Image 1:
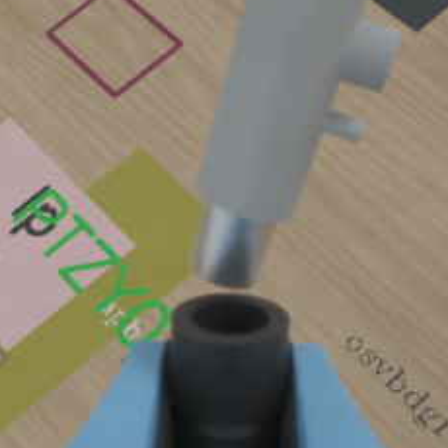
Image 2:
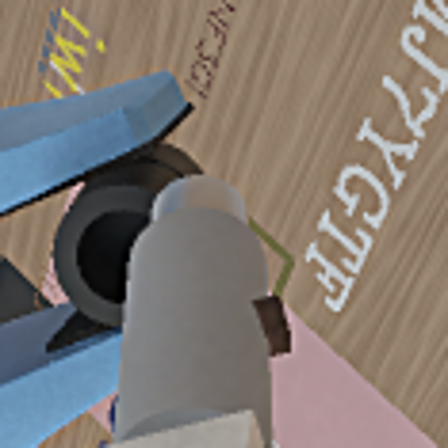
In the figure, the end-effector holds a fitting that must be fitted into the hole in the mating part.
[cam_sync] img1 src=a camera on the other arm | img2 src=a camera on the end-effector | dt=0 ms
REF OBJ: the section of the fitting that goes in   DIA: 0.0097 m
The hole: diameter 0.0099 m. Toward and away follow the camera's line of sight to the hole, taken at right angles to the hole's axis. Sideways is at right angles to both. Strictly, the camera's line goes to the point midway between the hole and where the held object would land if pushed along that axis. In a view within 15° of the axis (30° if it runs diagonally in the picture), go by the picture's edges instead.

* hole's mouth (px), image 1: (230, 317)
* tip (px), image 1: (223, 272)
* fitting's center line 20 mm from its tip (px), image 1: (267, 125)
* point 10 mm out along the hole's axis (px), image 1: (233, 240)
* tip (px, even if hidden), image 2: (199, 217)
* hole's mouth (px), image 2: (124, 257)
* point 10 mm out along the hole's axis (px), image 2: (112, 285)
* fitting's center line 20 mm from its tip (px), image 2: (196, 322)
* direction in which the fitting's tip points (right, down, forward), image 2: [0.03, -0.66, 0.75]
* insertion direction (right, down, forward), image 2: [0.10, -0.46, 0.88]
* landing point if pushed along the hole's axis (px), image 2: (201, 211)
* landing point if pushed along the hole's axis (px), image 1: (222, 287)
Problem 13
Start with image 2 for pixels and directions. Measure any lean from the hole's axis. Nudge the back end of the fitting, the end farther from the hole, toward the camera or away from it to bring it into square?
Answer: Toward the camera
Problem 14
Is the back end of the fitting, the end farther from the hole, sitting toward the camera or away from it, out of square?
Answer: Away from it
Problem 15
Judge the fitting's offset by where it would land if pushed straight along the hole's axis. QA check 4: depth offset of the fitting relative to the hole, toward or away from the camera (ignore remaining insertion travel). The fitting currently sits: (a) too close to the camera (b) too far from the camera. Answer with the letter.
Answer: a
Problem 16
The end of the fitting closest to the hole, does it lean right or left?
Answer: It leans left.
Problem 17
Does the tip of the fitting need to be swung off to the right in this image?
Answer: Yes.
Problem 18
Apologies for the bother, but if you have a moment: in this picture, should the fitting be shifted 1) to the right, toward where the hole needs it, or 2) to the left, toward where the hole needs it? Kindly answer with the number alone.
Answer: 2
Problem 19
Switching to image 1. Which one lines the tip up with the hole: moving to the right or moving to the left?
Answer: right
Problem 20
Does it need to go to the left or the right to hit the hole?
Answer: right
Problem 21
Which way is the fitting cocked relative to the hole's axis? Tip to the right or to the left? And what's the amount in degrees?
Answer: 14 degrees left
